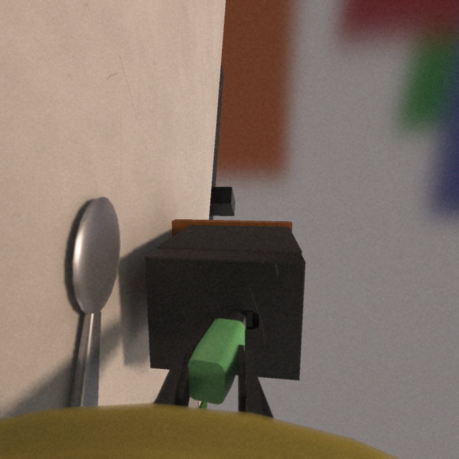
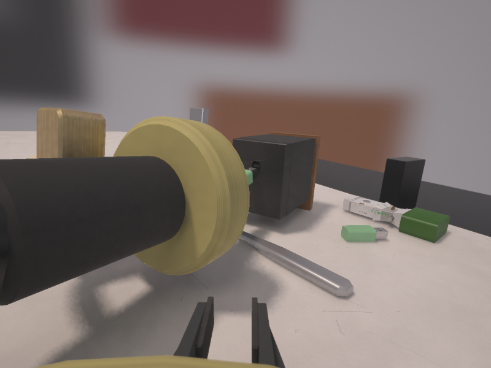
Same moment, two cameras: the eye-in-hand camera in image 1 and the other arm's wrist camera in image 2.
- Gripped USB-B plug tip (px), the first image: (236, 321)
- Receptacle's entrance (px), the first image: (249, 320)
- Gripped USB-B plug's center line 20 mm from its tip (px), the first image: (223, 348)
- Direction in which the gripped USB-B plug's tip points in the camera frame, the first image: [0.25, -0.13, 0.96]
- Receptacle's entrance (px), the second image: (256, 165)
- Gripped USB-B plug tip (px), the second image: (253, 171)
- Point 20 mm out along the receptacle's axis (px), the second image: (244, 169)
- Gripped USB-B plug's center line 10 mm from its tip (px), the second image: (247, 175)
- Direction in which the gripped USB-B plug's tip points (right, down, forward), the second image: [0.53, -0.31, 0.79]
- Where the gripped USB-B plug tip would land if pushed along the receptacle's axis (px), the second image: (255, 171)
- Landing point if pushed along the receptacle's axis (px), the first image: (237, 318)
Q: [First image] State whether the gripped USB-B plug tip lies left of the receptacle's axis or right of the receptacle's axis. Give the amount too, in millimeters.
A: 5.0 mm left
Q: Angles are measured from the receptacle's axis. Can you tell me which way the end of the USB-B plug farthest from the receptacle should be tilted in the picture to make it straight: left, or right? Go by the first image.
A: Right
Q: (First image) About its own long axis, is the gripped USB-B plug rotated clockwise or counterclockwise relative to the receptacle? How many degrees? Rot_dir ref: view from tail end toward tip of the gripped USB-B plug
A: 0 degrees
